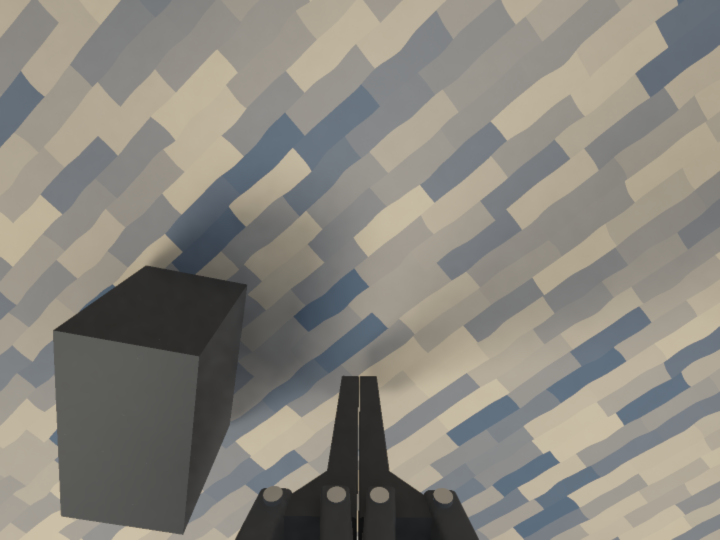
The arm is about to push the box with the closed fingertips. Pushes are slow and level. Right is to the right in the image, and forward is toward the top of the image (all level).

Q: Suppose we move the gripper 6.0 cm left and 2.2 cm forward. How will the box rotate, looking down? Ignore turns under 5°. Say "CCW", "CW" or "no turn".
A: CCW

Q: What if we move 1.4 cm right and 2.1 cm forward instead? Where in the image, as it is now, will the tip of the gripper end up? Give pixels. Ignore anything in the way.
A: (398, 349)
